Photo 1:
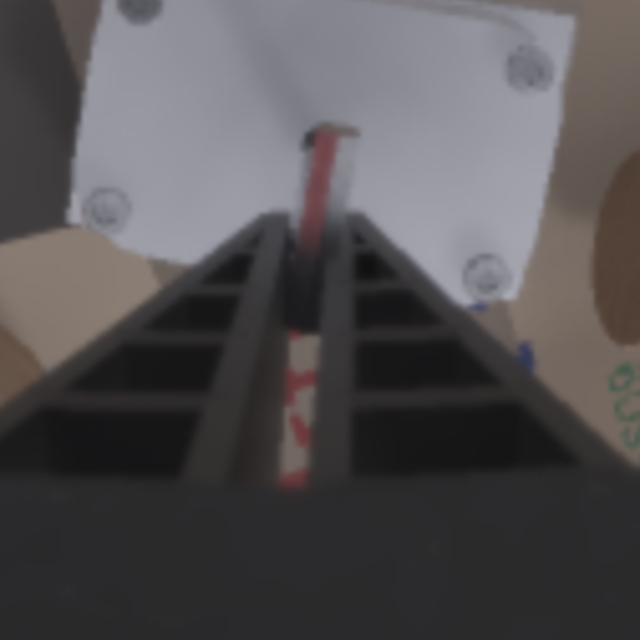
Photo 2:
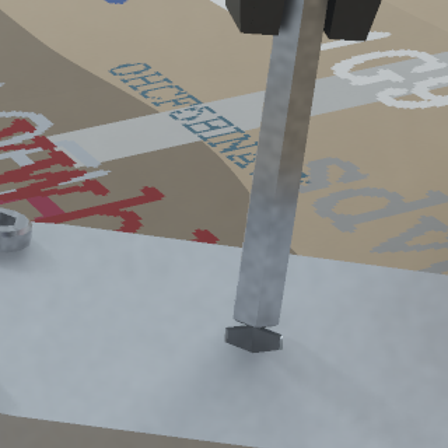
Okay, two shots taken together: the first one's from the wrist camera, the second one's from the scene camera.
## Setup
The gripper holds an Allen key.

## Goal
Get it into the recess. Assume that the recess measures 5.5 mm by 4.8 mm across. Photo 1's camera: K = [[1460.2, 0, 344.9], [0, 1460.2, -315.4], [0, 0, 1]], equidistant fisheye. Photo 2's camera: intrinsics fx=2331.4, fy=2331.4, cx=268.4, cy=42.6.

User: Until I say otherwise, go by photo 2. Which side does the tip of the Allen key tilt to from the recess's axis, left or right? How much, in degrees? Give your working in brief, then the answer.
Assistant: Tip at (255, 318)
20 mm back along its center line: (286, 113)
If it were straight, that would be at (285, 113)
The difference has a component of 0.3 px right
At about 11.36 px/mm, that's 0.3 / 11.36 = 0.0 mm
Its back end leans asin(0.0 / 20) = 0° that way
So: 0 degrees
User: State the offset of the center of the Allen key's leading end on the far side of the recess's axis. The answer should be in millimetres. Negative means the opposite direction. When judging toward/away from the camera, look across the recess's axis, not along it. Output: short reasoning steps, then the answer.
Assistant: Photo 2: tip at (255, 318), recess at (253, 338)
Photo 1: tip at (317, 162), recess at (320, 145)
Let g be the gap along the axis, d the offset away from photo 2's camera, and s the offset to the right in photo 2
s ≈ -0.1 mm
In photo 2 it looks 1.8 mm out along the axis: 0.9 g + 0.43 d = 1.8
In photo 1 it looks 2.3 mm out along the axis: 0.27 g + 0.95 d - 0.14 s = 2.3
Solving: g = 1.0 mm, d = 2.1 mm
So: +2.1
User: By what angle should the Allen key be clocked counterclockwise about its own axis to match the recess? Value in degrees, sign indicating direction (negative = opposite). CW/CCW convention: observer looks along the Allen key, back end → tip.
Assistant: 0
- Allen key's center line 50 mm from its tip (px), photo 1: (307, 296)
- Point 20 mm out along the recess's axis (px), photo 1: (317, 189)
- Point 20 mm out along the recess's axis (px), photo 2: (284, 131)
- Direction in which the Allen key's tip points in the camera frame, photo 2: [-0.14, 0.94, 0.32]
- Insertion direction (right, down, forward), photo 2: [-0.13, 0.94, 0.31]
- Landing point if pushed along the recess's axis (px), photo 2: (254, 328)
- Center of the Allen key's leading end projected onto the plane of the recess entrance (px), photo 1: (318, 160)
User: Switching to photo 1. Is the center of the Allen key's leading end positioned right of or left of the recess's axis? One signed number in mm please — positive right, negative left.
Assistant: -0.2
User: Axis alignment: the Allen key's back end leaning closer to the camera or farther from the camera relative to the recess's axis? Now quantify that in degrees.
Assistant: 0 degrees
